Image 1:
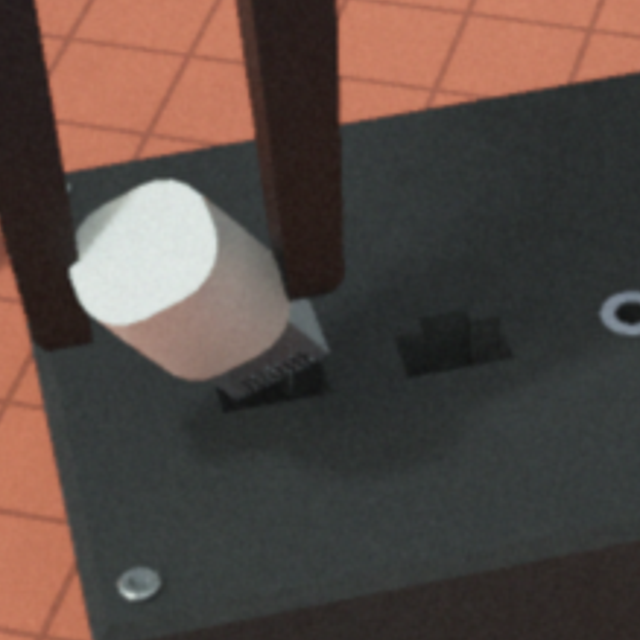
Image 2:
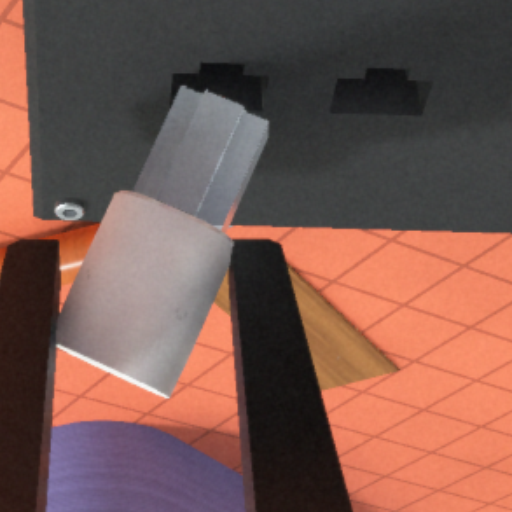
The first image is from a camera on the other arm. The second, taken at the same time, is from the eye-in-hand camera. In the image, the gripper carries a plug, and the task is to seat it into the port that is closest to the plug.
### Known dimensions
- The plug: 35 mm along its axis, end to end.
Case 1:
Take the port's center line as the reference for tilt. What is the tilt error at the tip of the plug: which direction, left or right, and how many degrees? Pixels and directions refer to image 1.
Right, 20°
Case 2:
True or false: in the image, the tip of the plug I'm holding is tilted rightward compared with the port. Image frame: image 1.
True
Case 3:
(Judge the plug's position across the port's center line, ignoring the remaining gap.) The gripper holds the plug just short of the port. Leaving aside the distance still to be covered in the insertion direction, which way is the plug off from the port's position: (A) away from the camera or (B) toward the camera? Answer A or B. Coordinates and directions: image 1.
A
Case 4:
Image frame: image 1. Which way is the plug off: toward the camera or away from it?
Away from the camera, 1 mm.
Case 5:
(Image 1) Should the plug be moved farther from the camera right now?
No
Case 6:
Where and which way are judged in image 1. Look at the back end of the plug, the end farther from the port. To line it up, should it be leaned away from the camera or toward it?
Away
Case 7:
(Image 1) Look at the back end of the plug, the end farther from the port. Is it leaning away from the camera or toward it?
Toward it
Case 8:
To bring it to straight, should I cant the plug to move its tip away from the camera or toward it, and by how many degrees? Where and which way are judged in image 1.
Tip toward the camera, 27°
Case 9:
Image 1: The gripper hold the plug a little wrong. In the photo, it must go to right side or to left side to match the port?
Left side
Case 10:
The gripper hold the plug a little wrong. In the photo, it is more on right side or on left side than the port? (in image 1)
Right side
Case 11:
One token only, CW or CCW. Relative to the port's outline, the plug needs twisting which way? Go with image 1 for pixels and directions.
CW
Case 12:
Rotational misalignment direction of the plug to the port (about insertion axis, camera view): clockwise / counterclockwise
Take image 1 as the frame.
counterclockwise
